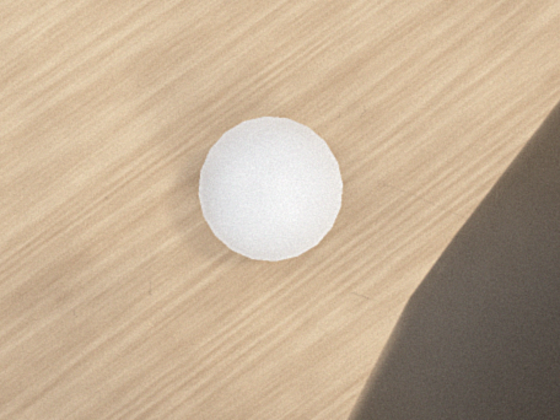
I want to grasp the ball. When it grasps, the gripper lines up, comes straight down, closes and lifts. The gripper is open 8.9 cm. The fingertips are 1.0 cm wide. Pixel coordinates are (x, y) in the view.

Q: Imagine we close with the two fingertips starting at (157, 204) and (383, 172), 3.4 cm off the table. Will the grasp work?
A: Yes
